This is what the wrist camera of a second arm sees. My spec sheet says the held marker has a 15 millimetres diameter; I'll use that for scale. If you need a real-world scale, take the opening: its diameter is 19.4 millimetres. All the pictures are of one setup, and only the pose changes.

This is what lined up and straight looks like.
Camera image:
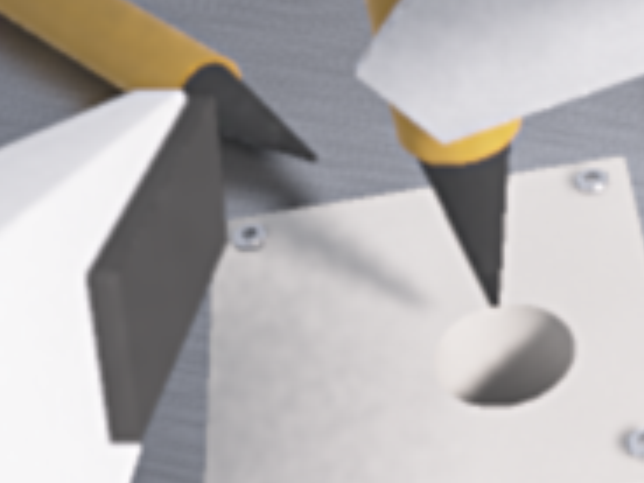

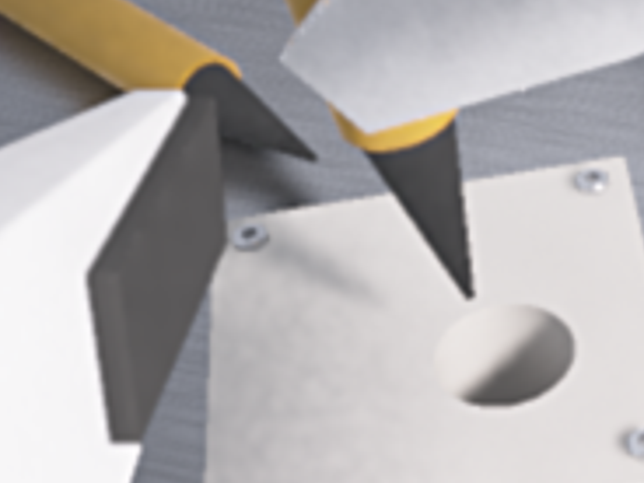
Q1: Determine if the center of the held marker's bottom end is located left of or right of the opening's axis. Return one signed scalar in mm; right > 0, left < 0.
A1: -2.9
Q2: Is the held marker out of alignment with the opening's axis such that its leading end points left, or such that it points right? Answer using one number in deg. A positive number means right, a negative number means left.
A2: 7
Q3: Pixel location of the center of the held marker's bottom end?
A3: (469, 296)
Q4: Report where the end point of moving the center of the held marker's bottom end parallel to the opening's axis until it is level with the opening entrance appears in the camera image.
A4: (484, 364)

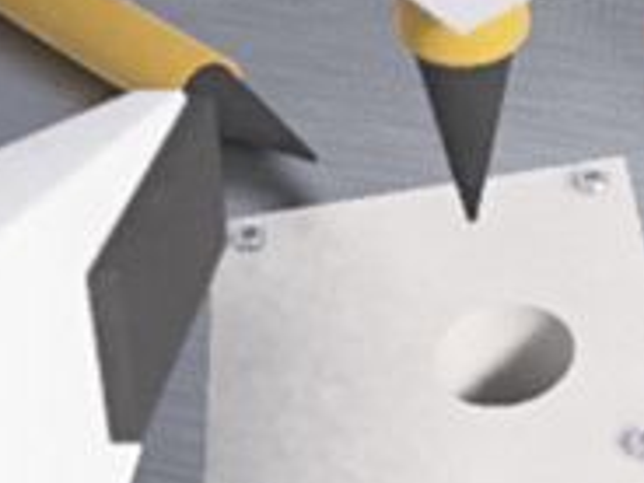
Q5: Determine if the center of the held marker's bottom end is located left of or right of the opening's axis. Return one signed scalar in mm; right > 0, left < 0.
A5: -0.7
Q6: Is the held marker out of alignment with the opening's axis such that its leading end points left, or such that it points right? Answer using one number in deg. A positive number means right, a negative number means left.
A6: -6
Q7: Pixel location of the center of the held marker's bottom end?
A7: (471, 219)
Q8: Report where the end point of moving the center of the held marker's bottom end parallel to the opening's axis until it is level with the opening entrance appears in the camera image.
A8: (496, 340)

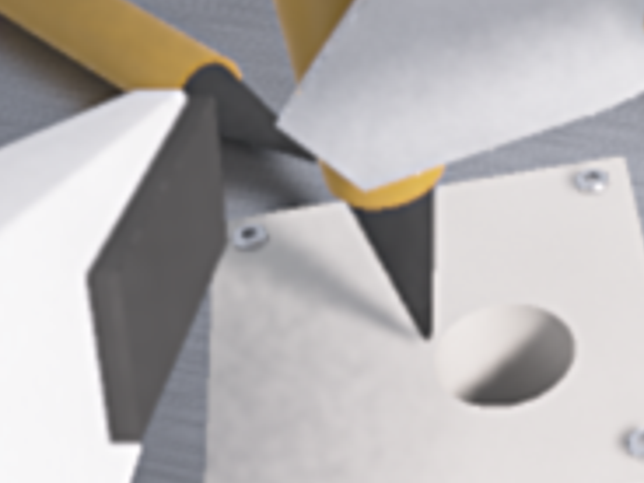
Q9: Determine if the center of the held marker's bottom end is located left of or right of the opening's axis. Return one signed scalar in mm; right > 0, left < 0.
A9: -9.6
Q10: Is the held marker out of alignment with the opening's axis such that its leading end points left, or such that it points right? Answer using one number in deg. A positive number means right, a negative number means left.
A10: 0
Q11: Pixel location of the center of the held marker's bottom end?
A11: (427, 337)
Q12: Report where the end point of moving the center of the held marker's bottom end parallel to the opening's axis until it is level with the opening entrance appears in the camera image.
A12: (429, 347)

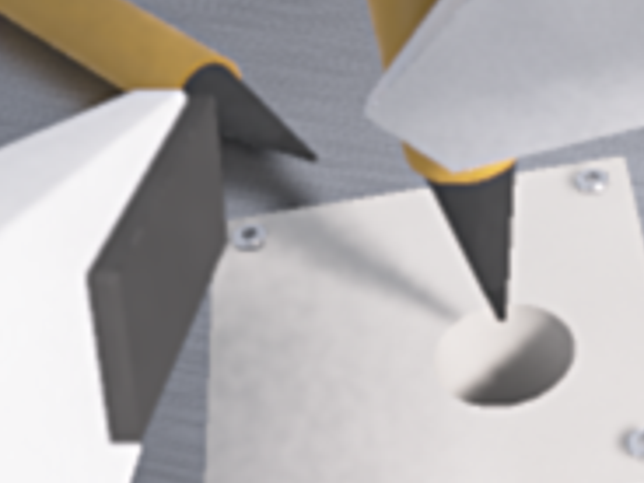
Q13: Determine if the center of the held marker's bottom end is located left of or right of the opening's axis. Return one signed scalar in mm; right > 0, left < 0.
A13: 0.5
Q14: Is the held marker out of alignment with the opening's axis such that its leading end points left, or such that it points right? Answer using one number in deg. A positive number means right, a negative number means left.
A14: 0
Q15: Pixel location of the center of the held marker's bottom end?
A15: (501, 318)
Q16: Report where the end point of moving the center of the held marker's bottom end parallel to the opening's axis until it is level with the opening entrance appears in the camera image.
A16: (508, 350)

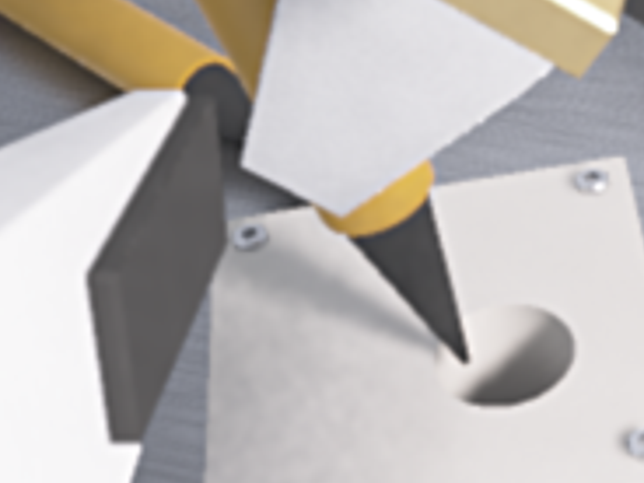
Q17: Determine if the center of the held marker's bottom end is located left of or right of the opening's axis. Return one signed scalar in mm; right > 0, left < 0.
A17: -5.3
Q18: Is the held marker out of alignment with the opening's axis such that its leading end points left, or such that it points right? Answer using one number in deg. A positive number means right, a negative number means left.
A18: 12
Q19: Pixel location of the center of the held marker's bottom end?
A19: (466, 361)
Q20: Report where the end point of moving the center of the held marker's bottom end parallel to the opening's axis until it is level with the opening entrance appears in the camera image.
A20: (466, 363)
